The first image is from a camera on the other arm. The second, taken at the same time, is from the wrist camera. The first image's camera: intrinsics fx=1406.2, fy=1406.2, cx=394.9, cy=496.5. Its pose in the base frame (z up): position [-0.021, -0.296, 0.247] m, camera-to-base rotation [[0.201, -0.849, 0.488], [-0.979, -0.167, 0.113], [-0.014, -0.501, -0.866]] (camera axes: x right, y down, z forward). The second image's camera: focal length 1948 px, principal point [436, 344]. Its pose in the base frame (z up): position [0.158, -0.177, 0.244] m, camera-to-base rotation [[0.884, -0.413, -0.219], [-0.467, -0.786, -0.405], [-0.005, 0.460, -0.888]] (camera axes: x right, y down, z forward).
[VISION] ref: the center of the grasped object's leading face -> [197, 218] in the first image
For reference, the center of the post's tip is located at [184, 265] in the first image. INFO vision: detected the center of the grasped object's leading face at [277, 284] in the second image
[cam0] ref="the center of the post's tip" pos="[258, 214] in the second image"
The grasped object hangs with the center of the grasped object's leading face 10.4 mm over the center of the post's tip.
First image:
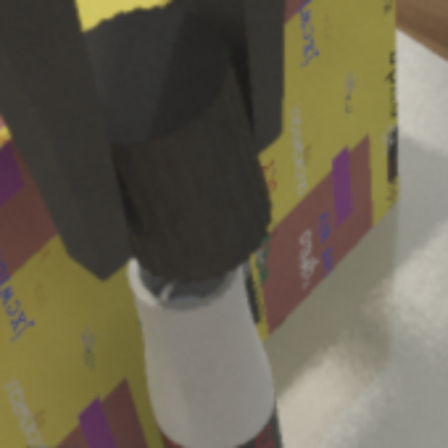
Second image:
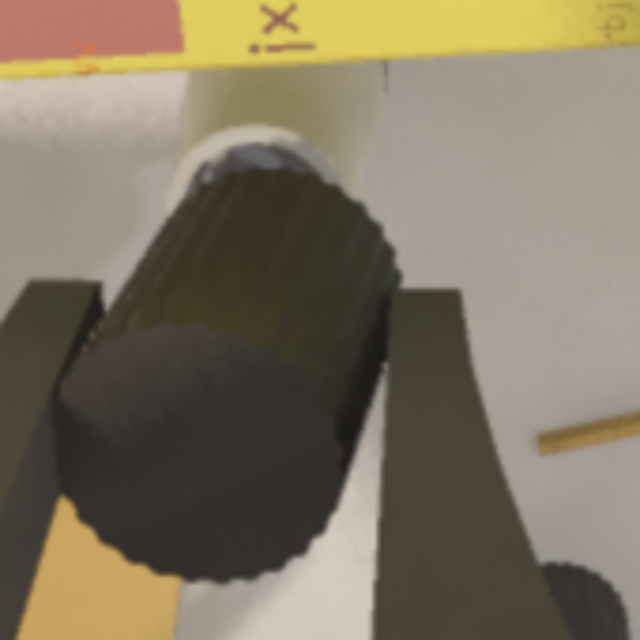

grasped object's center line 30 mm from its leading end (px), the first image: [144, 80]
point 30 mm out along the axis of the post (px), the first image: [152, 124]
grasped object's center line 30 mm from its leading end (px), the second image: [198, 449]
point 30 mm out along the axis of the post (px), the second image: [226, 363]
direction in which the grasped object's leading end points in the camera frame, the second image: [0.13, -0.45, 0.89]
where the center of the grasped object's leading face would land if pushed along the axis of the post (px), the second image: [286, 237]
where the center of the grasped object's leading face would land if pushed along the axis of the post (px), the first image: [206, 263]
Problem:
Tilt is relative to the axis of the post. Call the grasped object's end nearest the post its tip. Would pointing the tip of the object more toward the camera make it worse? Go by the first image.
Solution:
No
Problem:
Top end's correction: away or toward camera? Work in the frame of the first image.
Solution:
away
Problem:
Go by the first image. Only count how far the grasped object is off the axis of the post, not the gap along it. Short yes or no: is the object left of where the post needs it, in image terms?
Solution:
No
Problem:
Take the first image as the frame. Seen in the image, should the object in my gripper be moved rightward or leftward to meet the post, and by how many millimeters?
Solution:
Leftward, 3.4 mm
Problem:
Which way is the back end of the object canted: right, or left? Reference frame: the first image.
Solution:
It's canted left.
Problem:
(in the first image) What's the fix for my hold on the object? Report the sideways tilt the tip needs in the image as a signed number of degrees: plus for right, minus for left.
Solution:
-6°
